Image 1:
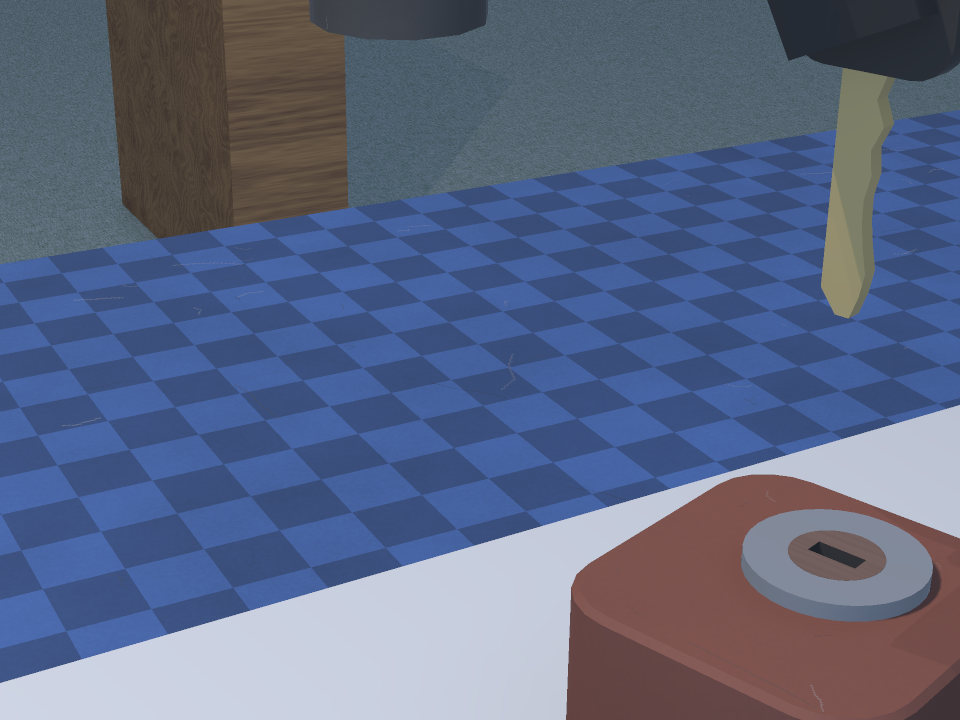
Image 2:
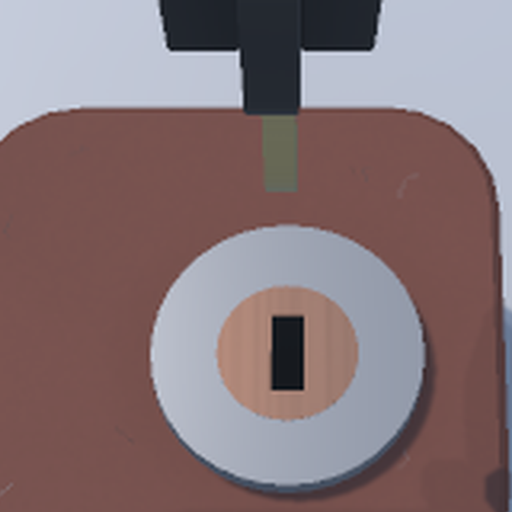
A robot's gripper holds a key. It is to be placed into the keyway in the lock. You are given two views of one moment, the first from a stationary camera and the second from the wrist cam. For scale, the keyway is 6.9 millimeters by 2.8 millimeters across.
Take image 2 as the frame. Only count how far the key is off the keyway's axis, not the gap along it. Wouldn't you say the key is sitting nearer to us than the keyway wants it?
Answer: No
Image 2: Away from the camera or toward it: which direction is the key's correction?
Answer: Toward the camera.
